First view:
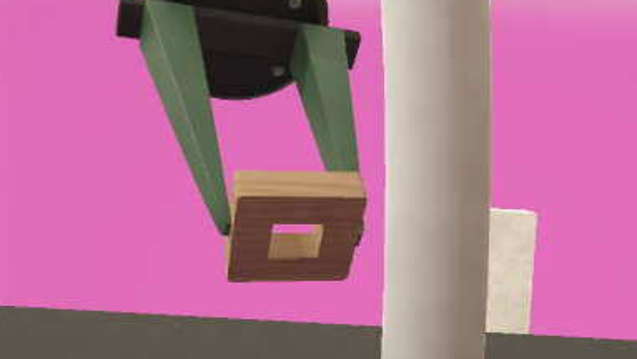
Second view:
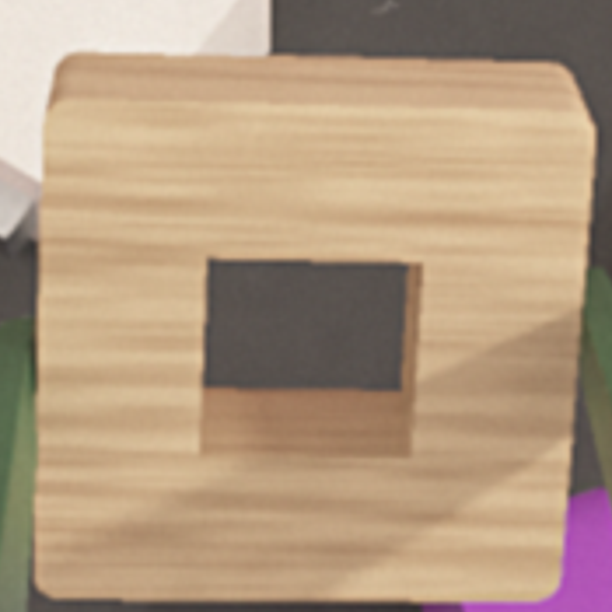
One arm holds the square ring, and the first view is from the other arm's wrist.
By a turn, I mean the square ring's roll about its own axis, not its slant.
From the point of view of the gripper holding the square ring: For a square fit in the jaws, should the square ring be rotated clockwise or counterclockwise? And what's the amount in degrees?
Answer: 7° counterclockwise
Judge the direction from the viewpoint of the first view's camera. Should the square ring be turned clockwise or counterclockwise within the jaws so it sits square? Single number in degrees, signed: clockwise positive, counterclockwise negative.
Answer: 7
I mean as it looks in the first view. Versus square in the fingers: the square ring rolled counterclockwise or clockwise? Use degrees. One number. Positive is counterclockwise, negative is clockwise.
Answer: 7
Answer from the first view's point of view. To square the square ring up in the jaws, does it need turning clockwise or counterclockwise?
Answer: clockwise
